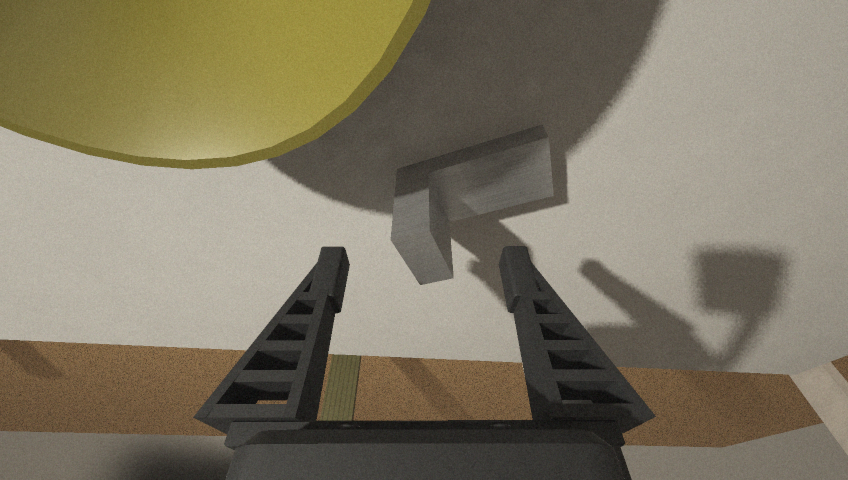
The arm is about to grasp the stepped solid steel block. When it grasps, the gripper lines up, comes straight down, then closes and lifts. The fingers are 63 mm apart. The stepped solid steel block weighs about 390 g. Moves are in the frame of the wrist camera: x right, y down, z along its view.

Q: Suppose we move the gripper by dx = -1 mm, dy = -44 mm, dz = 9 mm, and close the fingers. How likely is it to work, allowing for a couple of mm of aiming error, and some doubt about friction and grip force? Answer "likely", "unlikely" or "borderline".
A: unlikely
